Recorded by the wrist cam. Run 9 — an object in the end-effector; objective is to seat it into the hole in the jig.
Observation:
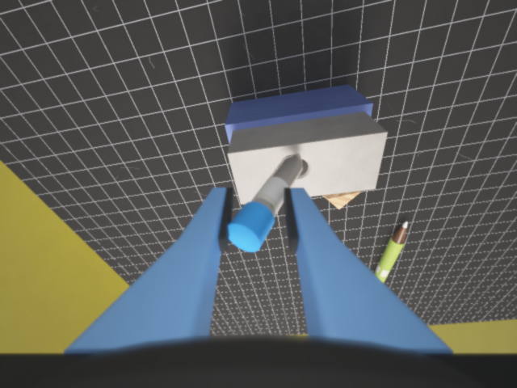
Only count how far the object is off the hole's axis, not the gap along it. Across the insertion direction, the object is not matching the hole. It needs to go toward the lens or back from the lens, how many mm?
Back from the lens, 9 mm.

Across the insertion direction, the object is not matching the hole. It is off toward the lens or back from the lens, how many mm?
Toward the lens, 9 mm.

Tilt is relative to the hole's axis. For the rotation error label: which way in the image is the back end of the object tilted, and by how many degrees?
Left, 25°
